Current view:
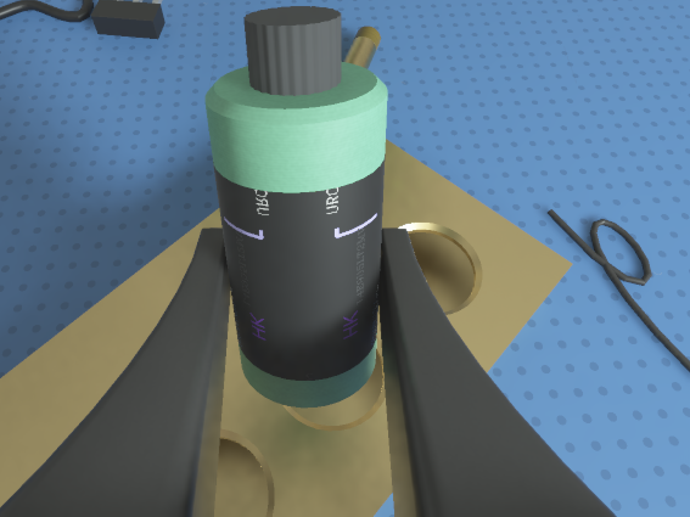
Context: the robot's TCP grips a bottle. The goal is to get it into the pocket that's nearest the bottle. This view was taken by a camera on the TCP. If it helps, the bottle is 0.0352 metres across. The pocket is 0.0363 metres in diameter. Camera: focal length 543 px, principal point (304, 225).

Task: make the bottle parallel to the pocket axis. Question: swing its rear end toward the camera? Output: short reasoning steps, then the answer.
If it were straight, the bottle would be seen about 19° from end-on
It's seen about 44° from end-on
Its rear end leans 44 - 19 = 25° away from the camera, so its lower end points toward the camera
So: yes
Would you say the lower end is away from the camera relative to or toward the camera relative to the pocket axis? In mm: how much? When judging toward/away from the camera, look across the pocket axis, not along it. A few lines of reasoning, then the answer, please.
Lower end at (308, 358), pocket at (330, 368)
Gap along the axis ≈ 41.2 mm
Pushed straight in, it lands at (307, 401)
Its miss has a component of 34.9 px toward the camera
Scale that way ≈ 2.99 px/mm
Offset = 34.9 / 2.99 = 11.7 mm
So: 11.7 mm toward
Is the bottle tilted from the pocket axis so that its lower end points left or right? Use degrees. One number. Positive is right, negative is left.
5
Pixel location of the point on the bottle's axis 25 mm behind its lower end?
(305, 284)
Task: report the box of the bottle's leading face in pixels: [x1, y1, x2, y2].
[249, 319, 367, 406]
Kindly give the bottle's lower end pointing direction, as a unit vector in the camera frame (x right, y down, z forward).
[0.04, 0.85, 0.53]
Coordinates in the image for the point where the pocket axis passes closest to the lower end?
(337, 320)
